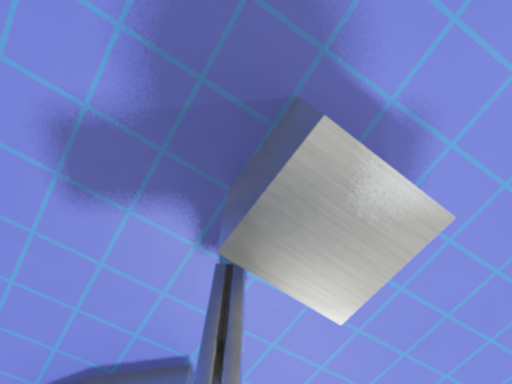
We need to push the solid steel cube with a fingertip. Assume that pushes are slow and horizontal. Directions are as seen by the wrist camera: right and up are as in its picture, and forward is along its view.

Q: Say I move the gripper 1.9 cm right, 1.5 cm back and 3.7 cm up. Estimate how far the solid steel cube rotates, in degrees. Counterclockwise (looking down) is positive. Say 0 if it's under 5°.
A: -20

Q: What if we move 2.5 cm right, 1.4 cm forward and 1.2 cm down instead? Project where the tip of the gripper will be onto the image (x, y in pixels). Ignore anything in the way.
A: (282, 299)
